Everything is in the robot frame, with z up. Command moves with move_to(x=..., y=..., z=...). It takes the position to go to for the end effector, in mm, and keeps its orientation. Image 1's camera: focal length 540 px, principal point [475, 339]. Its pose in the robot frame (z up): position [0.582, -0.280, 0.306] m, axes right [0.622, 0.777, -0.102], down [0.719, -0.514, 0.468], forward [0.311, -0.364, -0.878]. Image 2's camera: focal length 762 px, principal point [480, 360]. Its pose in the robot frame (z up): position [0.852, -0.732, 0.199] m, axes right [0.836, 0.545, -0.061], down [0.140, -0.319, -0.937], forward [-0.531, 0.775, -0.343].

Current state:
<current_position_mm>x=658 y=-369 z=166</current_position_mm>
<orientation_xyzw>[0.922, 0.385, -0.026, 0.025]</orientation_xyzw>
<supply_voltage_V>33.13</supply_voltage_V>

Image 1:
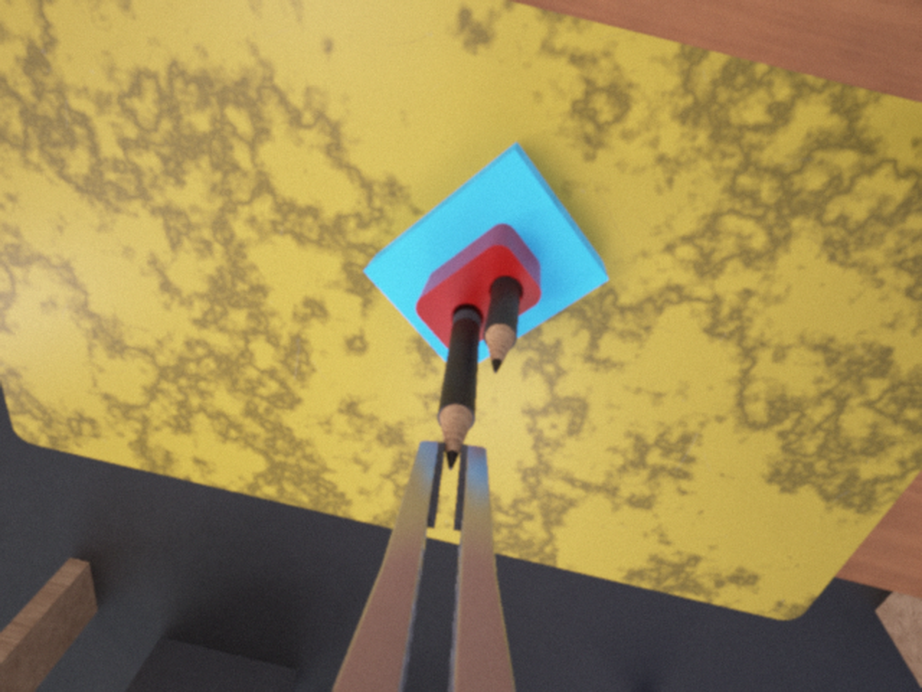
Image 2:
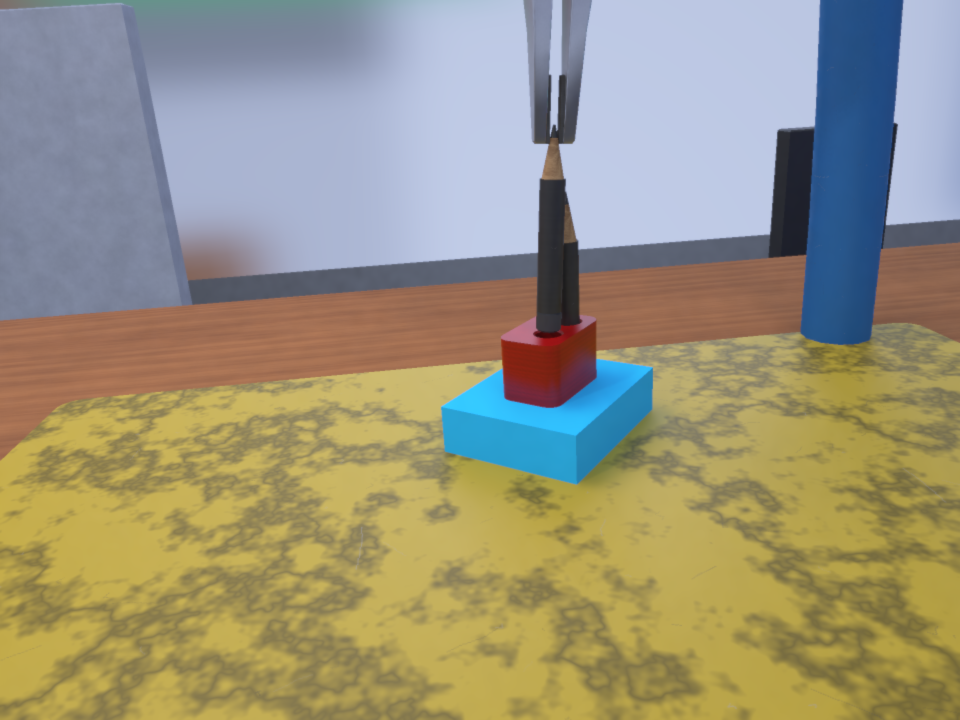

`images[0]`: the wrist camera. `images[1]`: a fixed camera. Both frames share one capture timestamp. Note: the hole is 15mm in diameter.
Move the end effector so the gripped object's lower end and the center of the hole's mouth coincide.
move_to(x=657, y=-368, z=164)
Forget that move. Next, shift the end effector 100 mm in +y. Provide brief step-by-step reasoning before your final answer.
Now at x=658 y=-369 z=166
Move by x=0 y=100 z=0
x: 658 + 0 = 658
y: -369 + 100 = -269
z: 166 + 0 = 166
So: move_to(x=658, y=-269, z=166)
